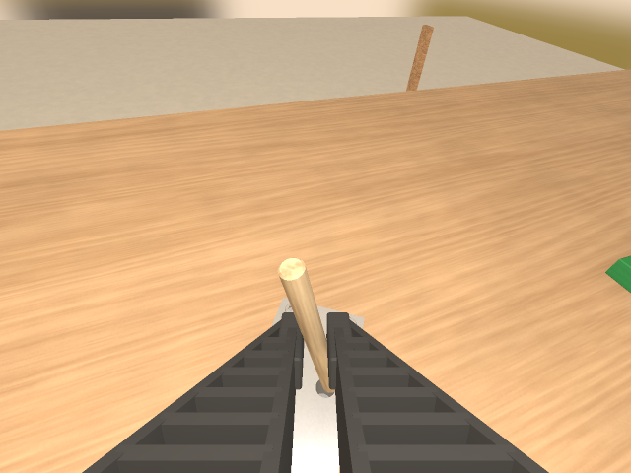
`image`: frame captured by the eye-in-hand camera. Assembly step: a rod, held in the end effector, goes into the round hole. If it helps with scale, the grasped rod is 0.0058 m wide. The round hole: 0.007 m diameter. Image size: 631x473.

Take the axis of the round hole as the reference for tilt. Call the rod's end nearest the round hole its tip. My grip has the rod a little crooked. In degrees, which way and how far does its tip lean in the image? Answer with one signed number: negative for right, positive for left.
-12°
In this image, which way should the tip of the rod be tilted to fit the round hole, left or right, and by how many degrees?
Left, 12 degrees
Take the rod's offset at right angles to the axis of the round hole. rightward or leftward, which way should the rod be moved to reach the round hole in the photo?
leftward
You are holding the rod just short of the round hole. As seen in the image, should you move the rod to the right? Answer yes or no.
No
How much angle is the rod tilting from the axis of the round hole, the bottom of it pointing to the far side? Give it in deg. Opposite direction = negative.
6
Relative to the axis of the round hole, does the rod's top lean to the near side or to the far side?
Near side
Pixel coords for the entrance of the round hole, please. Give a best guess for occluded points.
(325,387)
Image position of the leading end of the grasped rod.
(330,384)
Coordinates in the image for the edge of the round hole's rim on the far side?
(327,378)
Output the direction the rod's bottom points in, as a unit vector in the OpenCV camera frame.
[0.16, 0.68, 0.72]
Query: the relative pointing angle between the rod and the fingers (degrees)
63
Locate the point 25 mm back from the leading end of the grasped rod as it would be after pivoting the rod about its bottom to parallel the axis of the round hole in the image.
(339,348)
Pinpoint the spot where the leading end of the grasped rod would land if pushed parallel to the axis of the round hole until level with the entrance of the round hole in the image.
(329,388)
